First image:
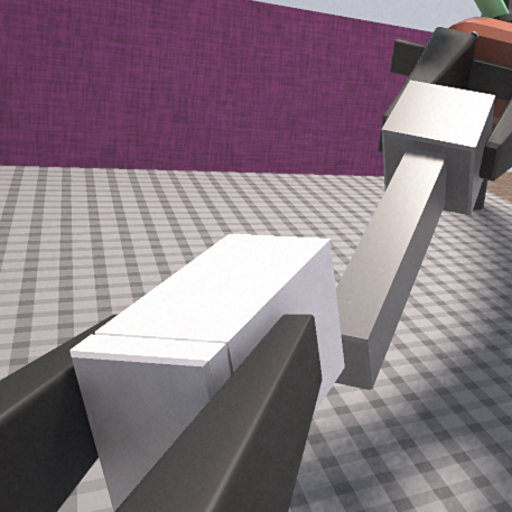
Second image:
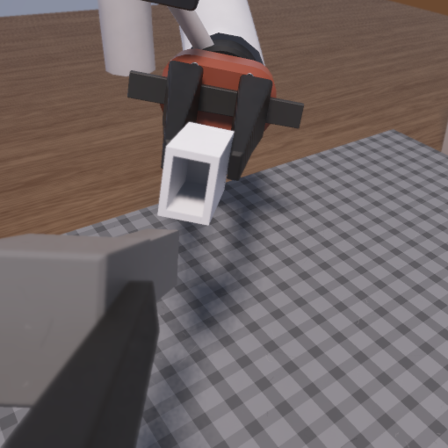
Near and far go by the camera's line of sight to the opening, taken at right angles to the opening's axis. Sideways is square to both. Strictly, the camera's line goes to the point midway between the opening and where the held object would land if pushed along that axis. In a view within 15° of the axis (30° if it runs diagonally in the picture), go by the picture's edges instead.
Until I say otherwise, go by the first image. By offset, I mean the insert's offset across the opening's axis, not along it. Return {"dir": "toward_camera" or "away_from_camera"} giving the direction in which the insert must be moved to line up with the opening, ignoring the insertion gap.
{"dir": "toward_camera"}
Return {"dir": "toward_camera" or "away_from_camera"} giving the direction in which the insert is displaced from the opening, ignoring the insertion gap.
{"dir": "away_from_camera"}
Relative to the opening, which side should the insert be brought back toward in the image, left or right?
Left
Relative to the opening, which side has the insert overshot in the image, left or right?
Right
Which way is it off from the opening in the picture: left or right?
Right
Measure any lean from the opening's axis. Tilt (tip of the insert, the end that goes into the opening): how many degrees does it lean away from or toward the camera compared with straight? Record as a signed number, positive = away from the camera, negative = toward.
18.1°
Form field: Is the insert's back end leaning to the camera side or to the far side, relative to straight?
The back end leans 18.1° to the camera side.
